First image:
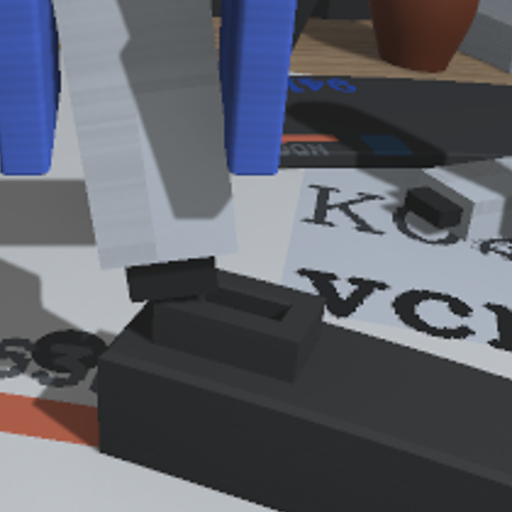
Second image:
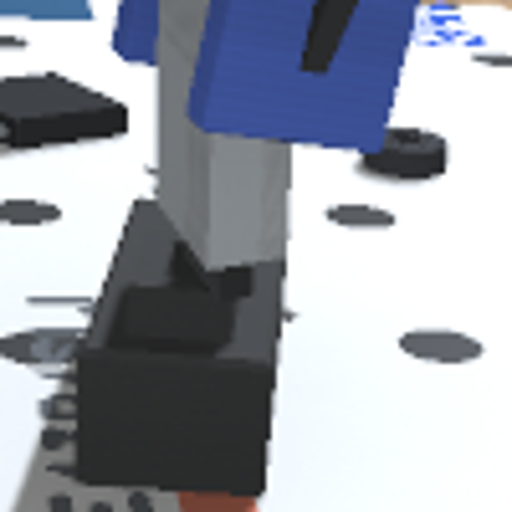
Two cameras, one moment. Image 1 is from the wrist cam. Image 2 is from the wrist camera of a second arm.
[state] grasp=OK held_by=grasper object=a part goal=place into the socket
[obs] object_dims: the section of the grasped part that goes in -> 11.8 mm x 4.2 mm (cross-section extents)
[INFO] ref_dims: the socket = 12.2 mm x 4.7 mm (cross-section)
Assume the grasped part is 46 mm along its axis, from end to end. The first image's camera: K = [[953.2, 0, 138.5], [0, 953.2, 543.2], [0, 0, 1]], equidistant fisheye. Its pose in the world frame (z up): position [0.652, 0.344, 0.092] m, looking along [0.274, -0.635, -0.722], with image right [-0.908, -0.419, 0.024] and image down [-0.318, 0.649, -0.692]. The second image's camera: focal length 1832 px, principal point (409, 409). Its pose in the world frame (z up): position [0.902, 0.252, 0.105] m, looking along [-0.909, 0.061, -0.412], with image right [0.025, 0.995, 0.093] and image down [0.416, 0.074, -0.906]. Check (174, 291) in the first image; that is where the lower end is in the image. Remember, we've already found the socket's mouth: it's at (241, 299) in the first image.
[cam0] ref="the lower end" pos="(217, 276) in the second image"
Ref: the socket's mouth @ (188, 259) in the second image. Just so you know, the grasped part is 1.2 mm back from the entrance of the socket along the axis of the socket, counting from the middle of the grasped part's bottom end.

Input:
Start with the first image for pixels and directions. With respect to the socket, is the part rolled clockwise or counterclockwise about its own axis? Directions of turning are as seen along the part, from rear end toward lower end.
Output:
Counterclockwise
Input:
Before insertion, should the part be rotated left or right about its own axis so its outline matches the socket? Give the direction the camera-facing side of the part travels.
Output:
Left
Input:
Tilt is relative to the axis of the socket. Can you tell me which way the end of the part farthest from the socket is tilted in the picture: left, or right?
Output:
Left
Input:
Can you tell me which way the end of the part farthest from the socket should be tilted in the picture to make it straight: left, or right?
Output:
Right
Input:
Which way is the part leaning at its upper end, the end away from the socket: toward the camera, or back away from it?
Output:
Back away from it
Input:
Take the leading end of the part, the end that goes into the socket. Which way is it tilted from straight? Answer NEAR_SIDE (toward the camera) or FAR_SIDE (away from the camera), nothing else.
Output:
NEAR_SIDE
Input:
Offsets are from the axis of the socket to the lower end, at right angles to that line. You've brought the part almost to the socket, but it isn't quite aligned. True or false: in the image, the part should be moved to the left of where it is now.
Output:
False
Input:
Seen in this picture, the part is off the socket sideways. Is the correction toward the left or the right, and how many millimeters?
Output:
Toward the right, 9.2 mm
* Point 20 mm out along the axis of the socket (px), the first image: (255, 165)
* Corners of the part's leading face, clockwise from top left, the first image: (132, 289), (214, 279), (216, 292), (132, 303)
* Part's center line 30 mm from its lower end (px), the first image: (143, 75)
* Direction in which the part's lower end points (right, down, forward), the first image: [0.14, 0.74, 0.66]
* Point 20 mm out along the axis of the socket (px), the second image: (195, 104)
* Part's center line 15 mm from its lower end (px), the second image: (221, 166)
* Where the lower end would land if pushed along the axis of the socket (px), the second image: (217, 285)
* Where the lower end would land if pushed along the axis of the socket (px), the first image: (173, 298)
